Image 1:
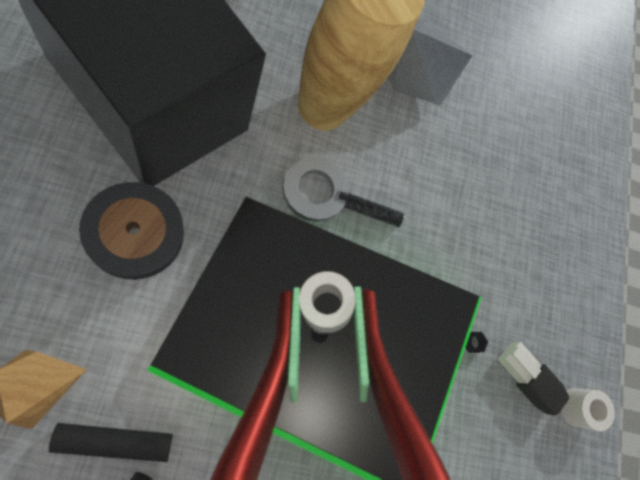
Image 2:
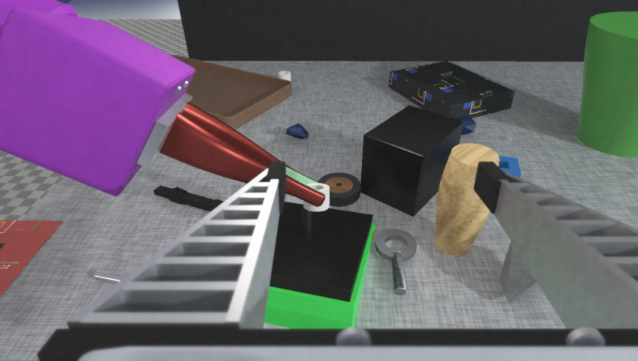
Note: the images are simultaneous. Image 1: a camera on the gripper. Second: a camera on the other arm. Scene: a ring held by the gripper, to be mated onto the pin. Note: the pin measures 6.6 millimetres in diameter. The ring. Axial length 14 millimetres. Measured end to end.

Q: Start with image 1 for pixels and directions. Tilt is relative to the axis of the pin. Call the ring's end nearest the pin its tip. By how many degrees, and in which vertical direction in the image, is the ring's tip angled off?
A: 2.4° up
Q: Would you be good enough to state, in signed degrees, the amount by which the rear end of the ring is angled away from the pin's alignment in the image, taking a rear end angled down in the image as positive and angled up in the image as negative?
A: +2.4°
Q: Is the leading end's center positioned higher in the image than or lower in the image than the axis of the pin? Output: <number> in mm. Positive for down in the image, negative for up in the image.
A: -5.5
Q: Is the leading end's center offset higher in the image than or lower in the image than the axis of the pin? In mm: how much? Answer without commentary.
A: higher, 5.5 mm
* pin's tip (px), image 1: [320, 324]
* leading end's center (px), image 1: [327, 306]
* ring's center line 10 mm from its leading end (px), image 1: [327, 301]
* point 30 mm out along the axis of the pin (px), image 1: [322, 304]
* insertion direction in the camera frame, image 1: [-0.02, 0.35, 0.94]
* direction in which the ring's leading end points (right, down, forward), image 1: [0.02, 0.31, 0.95]
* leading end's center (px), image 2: [316, 206]
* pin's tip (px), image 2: [307, 208]
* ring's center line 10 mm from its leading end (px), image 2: [316, 192]
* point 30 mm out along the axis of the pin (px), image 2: [309, 167]
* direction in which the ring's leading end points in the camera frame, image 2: [-0.01, 0.95, 0.32]
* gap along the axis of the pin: 2.2 mm
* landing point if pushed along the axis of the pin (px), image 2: [316, 209]
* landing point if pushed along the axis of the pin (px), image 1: [327, 308]
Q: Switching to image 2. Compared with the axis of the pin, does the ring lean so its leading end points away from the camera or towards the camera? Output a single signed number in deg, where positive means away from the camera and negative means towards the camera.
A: -1.5
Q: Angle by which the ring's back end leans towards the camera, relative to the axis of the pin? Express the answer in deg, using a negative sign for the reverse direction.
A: -1.5
